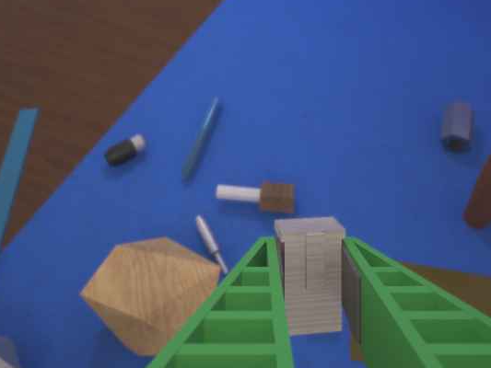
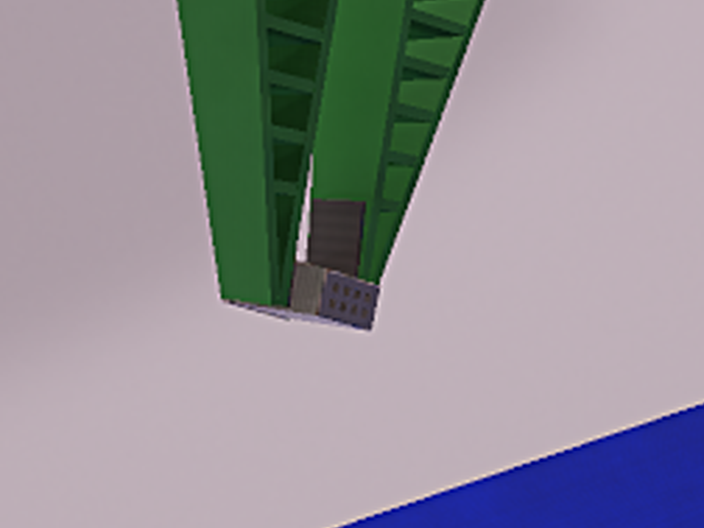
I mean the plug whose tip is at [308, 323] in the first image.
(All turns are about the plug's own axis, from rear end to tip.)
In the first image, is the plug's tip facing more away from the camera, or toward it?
Away
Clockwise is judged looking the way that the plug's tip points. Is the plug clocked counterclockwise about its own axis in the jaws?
Yes
